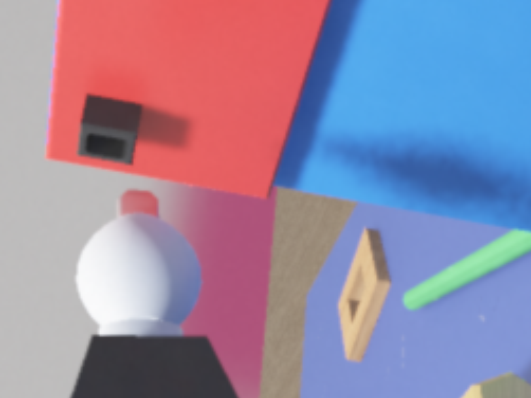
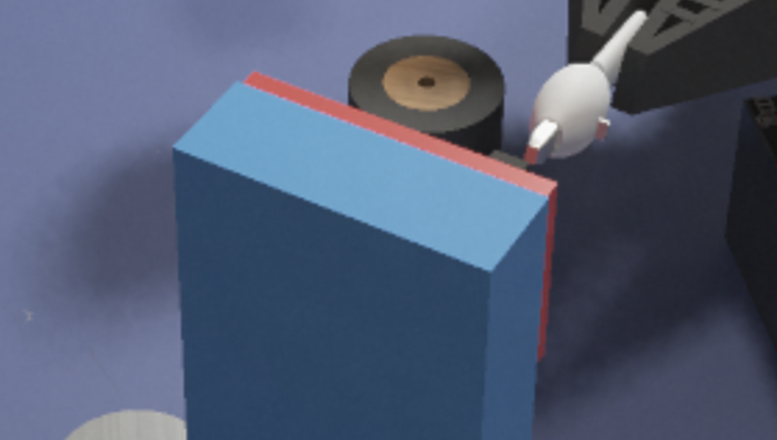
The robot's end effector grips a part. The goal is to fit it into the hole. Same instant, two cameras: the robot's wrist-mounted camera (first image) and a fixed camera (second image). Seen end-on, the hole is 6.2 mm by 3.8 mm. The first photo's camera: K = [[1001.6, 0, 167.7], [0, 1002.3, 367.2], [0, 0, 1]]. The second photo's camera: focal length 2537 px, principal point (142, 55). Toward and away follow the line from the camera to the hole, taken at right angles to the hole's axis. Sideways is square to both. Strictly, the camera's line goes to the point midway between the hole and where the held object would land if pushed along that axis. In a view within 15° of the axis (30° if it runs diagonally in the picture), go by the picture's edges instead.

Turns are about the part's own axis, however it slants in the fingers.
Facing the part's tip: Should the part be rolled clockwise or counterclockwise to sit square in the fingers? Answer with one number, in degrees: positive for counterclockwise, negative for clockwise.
0
